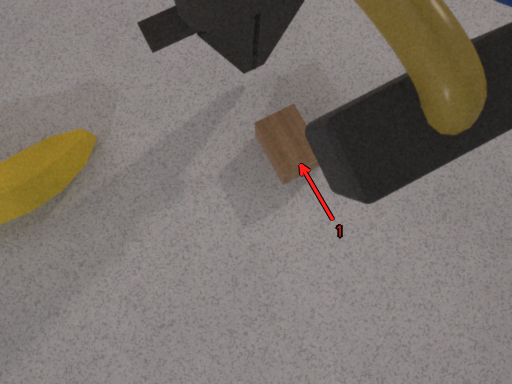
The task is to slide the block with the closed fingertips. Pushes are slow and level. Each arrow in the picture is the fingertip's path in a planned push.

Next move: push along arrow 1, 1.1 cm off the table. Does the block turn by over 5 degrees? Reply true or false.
false
